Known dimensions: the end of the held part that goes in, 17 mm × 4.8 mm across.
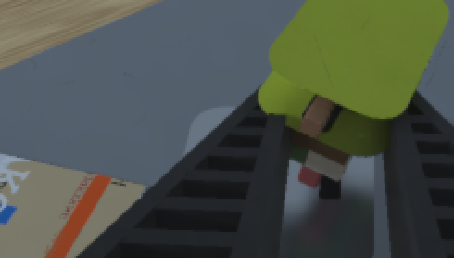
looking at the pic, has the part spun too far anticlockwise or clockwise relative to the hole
clockwise
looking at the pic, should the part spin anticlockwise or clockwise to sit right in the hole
anticlockwise
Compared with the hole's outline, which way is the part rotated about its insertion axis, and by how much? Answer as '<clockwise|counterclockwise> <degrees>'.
clockwise 19.1
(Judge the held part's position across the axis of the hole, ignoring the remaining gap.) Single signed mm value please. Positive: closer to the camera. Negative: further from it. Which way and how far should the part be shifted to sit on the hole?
-3.3
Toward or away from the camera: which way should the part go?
Away from the camera
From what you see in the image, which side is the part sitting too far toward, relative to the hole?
The left
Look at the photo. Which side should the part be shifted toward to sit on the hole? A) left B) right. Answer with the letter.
B
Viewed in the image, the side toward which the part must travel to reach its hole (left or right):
Right
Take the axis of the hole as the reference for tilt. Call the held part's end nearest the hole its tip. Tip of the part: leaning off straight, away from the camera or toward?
Toward
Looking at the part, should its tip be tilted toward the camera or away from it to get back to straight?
away
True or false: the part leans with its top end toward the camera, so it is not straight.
False
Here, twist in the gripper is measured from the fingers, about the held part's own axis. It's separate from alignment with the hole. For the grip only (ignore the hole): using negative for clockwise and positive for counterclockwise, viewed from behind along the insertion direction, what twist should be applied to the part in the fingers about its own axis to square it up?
19.8°
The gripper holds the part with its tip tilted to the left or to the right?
The tip is tilted to the left.
